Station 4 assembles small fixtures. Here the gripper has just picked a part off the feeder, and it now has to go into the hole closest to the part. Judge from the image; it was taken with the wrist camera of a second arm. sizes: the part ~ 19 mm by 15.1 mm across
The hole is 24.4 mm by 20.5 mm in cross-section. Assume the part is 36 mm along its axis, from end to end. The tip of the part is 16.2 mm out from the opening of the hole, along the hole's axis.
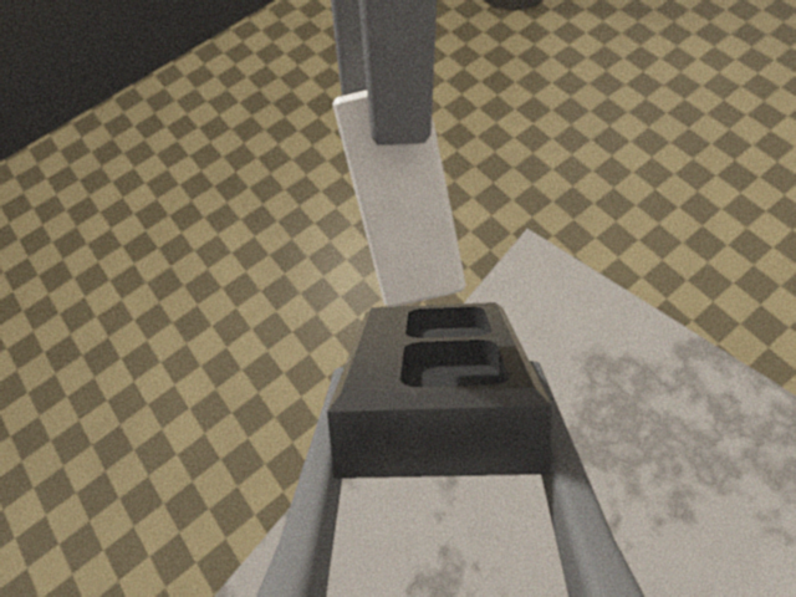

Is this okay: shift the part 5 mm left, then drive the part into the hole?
Not yet. That move goes the wrong way. Swing the part's rear end 9° right and 6° away from the camera, pivoting on its tip. Roll it 4° clockwise, as seen from its rear end. Shift the part 5 mm right. Then guide it straight in.

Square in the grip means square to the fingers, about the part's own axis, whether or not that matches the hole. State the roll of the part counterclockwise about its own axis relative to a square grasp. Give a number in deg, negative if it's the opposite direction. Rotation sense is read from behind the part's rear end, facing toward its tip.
-13

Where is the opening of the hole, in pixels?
(452, 361)

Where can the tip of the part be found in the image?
(422, 284)

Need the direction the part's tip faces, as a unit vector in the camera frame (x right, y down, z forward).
[0.23, 0.91, 0.34]

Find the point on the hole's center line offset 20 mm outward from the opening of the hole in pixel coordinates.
(448, 264)

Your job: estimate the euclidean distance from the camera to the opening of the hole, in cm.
10.8 cm

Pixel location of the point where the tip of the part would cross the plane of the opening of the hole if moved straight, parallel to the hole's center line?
(426, 361)
